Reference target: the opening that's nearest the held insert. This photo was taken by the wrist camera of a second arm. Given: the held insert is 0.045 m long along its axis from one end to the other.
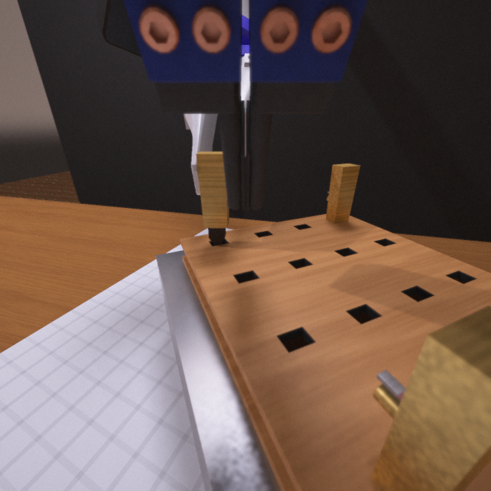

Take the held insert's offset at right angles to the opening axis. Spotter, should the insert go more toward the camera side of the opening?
No
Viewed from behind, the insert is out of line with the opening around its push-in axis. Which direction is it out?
Clockwise
